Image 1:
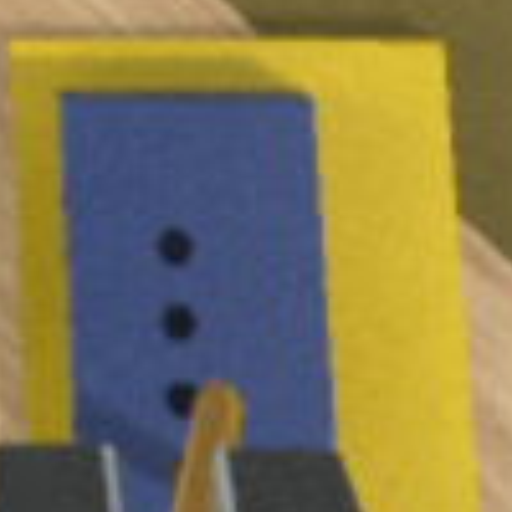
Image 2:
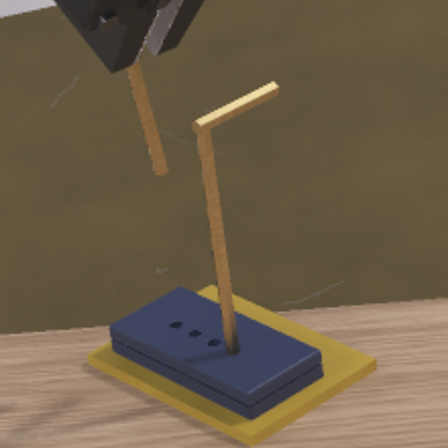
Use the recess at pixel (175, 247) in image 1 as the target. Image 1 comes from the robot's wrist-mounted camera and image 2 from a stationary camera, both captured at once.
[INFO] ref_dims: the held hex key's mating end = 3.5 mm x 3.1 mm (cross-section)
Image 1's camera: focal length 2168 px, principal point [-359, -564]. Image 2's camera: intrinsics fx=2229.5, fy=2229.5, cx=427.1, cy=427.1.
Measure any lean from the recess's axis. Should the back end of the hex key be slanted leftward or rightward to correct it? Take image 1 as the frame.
It should be slanted rightward.
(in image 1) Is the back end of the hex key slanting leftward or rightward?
It slants leftward.
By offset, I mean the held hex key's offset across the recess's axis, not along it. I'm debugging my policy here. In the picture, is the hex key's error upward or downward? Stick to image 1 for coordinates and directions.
Downward
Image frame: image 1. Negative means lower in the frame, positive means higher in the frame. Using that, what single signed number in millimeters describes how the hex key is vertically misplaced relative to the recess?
-3.3 mm
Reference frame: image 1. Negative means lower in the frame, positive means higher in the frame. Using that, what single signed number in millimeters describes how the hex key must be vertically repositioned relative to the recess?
+3.3 mm
